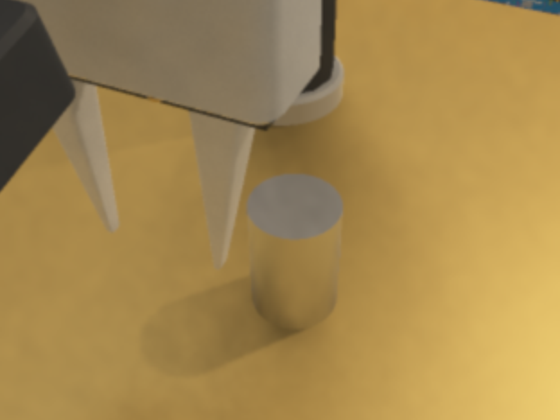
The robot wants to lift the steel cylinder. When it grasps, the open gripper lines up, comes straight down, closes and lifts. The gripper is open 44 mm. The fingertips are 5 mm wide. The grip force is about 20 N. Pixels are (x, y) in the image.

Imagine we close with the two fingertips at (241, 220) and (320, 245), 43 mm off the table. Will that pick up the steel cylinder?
No.
